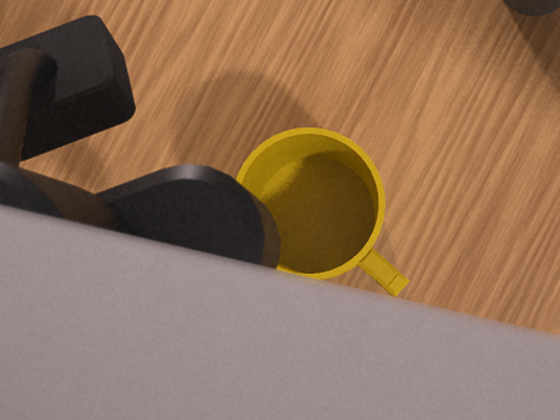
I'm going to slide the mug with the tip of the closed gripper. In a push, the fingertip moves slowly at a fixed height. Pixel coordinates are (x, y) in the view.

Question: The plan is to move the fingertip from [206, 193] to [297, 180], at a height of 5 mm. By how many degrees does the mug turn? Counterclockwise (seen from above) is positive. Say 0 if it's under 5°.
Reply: -31
